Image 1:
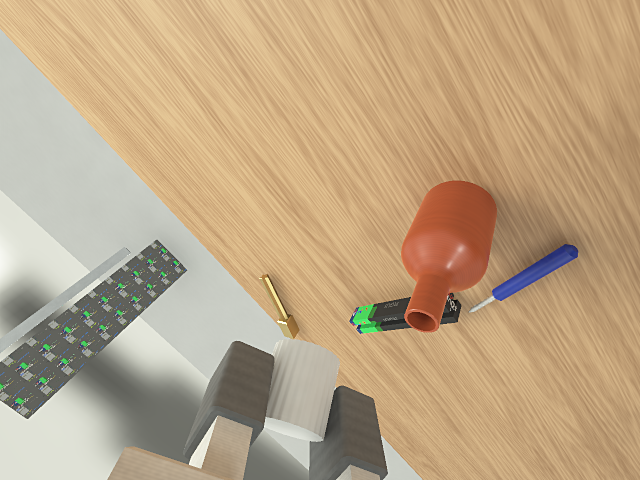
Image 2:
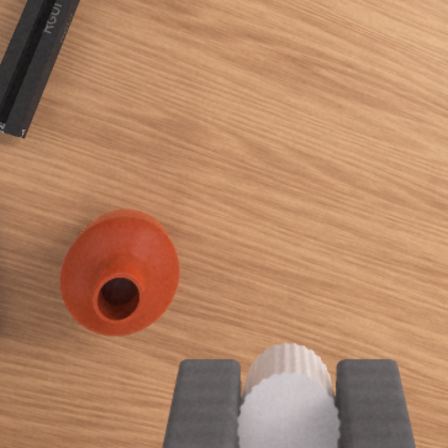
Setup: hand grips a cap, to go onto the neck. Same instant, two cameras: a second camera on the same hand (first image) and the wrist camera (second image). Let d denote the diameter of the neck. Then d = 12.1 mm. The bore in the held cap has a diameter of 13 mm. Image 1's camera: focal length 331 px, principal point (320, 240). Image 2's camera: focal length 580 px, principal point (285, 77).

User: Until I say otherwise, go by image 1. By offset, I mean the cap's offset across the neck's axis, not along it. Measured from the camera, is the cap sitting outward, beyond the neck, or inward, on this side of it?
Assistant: Inward
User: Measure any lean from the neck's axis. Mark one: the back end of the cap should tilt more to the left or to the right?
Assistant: left
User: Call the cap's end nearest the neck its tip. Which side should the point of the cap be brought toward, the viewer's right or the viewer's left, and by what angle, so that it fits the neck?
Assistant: The viewer's right, 13°
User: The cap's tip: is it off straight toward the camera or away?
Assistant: Toward, by 6°.
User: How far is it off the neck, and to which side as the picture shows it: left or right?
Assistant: 26 mm to the left
